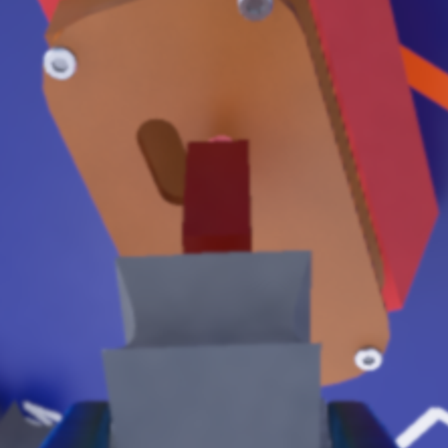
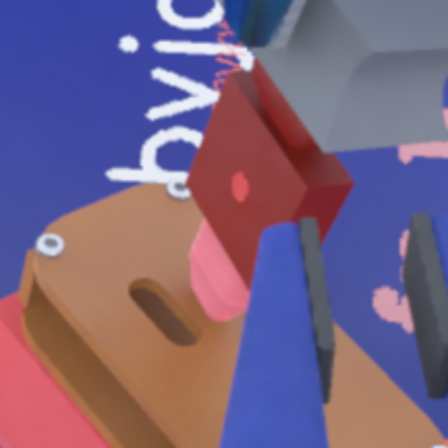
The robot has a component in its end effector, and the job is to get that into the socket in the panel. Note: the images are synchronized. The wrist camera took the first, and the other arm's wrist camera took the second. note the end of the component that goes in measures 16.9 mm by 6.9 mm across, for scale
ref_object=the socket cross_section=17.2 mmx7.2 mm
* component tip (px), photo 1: (222, 165)
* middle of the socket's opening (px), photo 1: (168, 163)
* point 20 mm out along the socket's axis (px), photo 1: (155, 231)
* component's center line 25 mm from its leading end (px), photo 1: (222, 250)
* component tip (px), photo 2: (210, 299)
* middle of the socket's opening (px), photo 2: (164, 311)
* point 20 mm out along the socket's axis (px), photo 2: (192, 238)
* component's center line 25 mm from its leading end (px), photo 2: (254, 202)
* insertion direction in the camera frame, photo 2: [-0.24, 0.61, 0.76]
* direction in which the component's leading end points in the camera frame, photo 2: [-0.27, 0.64, 0.72]
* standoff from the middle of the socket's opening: 1 mm
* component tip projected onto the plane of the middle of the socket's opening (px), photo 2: (208, 302)
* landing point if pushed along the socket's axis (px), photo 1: (223, 162)

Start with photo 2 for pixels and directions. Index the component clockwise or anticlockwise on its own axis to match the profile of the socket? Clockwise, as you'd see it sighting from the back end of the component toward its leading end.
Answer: anticlockwise

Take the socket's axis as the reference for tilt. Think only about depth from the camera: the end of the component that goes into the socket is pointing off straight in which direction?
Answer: Toward the camera

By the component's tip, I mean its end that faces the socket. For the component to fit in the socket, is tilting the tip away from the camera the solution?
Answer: Yes

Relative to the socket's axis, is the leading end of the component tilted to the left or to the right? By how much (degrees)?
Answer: 1° left

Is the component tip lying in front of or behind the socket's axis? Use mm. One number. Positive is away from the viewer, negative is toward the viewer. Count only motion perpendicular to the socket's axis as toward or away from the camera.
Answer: 6

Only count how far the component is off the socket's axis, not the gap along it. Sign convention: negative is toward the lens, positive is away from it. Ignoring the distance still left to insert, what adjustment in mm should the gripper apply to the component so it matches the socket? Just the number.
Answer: -6

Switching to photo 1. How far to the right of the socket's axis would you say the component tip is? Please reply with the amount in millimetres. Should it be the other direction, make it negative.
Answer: 9

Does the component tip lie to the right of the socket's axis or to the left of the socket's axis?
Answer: right

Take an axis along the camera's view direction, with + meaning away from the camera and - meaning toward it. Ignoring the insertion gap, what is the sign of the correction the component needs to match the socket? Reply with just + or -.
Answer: +

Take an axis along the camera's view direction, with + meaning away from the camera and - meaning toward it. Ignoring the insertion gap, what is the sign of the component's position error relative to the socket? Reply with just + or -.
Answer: -
